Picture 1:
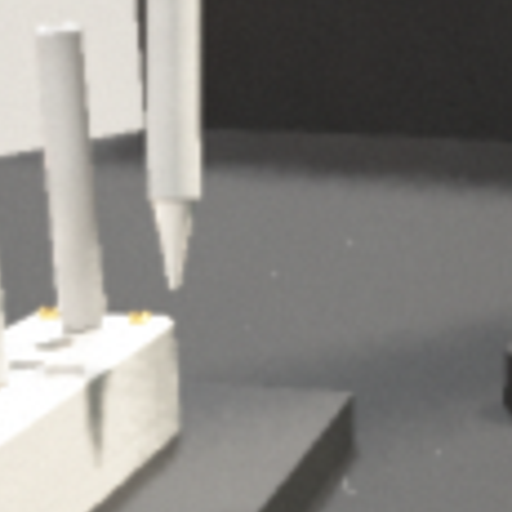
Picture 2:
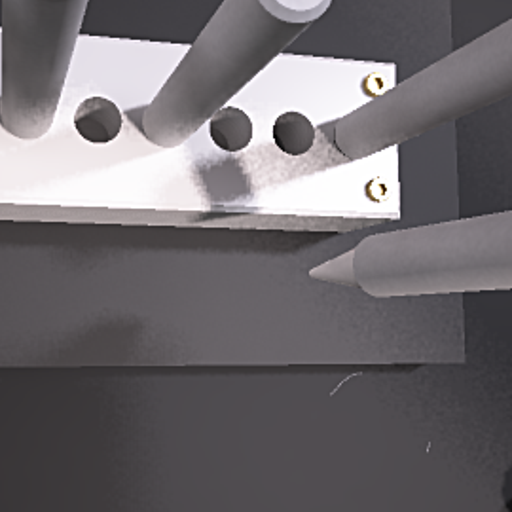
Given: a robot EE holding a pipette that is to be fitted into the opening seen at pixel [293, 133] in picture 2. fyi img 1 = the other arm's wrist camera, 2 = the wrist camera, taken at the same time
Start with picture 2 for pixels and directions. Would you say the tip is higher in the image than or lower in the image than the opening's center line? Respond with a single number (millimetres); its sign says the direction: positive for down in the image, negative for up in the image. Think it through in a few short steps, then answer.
Tip at (312, 273), opening at (293, 133)
Gap along the axis ≈ 13.4 mm
Pushed straight in, it lands at (283, 277)
Its miss has a component of 131.1 px down in the image
Scale that way ≈ 5.13 px/mm
Offset = 131.1 / 5.13 = 25.6 mm
Answer: +25.6

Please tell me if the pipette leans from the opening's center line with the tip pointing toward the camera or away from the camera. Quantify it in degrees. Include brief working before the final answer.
If it were straight, the pipette would be seen about 24° from end-on
It's seen about 36° from end-on
Its tail end leans 36 - 24 = 12° away from the camera, so its tip points toward the camera
Answer: toward, 12 deg

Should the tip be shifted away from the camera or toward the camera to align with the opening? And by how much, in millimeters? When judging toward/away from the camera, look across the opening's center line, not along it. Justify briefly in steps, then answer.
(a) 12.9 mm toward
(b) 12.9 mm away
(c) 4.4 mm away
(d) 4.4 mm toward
Picture 2: tip at (312, 273), opening at (293, 133)
Picture 1: tip at (174, 288), opening at (53, 345)
Let g be the gap along the axis, d the offset away from picture 2's camera, and s the offset downward in picture 2
s ≈ 25.6 mm
In picture 2 it looks -9.7 mm out along the axis: 0.45 g + 0.88 d - 0.17 s = -9.7
In picture 1 it looks 8.2 mm out along the axis: 0.96 g + 0.28 d - 0.04 s = 8.2
Solving: g = 13.4 mm, d = -12.9 mm
Answer: b
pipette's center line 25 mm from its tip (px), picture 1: (173, 153)
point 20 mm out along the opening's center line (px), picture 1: (44, 247)
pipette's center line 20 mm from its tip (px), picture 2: (392, 264)
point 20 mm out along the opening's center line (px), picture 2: (339, 105)
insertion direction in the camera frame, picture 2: [-0.23, 0.12, 0.97]
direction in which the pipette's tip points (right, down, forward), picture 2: [-0.42, 0.13, 0.90]
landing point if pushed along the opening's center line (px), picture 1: (179, 357)
